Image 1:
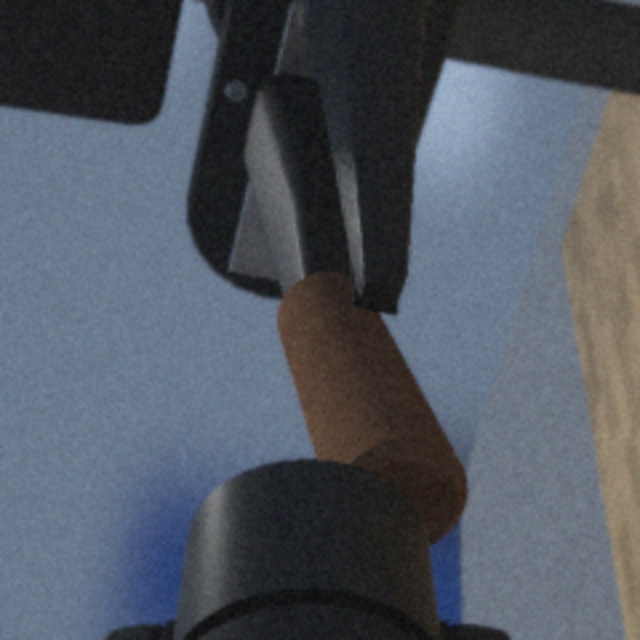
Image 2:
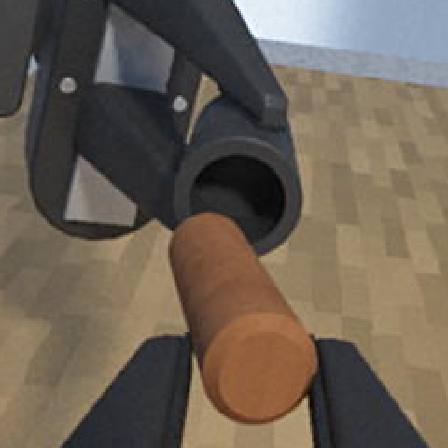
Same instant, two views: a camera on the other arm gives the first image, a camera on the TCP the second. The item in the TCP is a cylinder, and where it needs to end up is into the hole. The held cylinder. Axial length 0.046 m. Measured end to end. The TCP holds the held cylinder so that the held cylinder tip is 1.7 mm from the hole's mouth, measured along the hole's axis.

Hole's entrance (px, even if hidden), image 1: (307, 546)
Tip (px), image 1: (405, 508)
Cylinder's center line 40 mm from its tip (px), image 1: (331, 330)
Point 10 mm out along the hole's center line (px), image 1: (307, 472)
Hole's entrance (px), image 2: (237, 200)
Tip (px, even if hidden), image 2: (205, 248)
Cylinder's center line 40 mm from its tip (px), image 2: (253, 352)
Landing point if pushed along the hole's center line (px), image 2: (206, 244)
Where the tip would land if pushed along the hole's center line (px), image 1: (406, 521)

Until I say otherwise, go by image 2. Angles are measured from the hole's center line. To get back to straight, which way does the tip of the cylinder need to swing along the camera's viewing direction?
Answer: Toward the camera

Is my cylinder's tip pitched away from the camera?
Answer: Yes.

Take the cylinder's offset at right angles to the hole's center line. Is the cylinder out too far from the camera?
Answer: Yes

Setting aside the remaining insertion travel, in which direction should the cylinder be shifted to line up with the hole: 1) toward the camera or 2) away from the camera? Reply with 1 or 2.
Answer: 1

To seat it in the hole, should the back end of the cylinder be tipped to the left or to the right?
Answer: left
